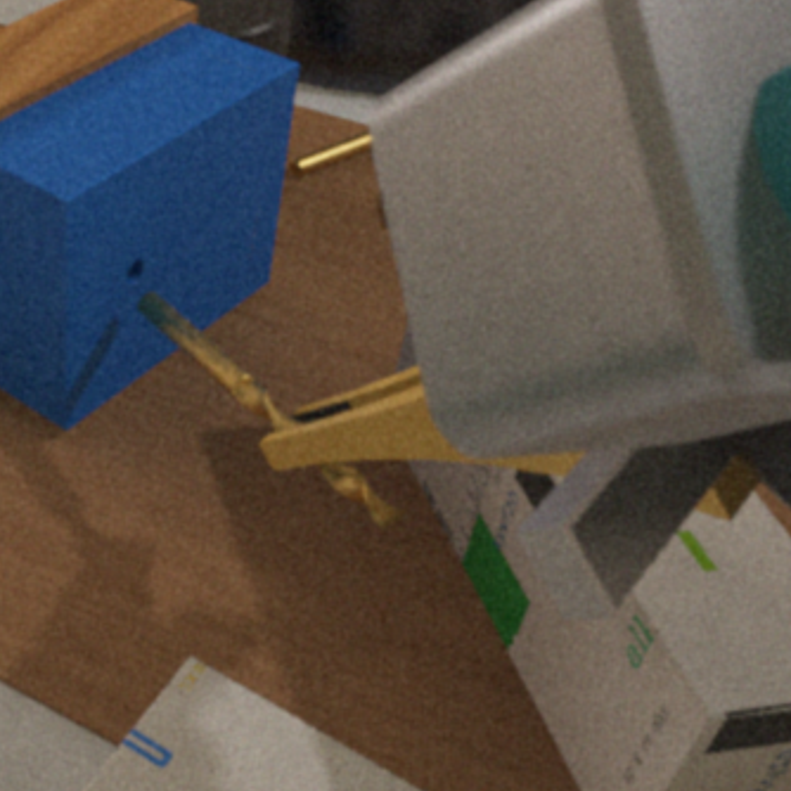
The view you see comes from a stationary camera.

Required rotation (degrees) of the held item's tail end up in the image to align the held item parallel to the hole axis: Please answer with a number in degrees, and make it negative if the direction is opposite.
9
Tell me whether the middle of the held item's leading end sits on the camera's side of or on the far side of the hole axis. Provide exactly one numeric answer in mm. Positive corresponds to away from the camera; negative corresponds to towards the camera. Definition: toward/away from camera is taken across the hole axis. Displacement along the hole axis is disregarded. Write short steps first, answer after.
Leading end at [146, 301], hole at [135, 271]
Gap along the axis ≈ 4.1 mm
Pushed straight in, it lands at [131, 293]
Its miss has a component of 6.0 px away from the camera
Scale that way ≈ 2.51 px/mm
Offset = 6.0 / 2.51 = 2.4 mm
Answer: 2.4
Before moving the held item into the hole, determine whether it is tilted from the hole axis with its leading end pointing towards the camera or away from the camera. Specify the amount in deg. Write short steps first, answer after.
If it were straight, the held item would be seen about 61° from end-on
It's seen about 48° from end-on
Its tail end leans 61 - 48 = 13° towards the camera, so its leading end points away from the camera
Answer: away, 13 degrees
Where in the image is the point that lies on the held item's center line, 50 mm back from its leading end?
[309, 445]
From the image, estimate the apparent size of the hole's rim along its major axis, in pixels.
27 px
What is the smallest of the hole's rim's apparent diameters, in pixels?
13 px
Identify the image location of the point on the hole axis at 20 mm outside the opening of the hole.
[215, 314]
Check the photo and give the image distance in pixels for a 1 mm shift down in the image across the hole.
5.0
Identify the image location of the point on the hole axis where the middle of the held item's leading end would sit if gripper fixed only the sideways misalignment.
[151, 280]
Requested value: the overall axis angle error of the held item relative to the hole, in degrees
16 degrees
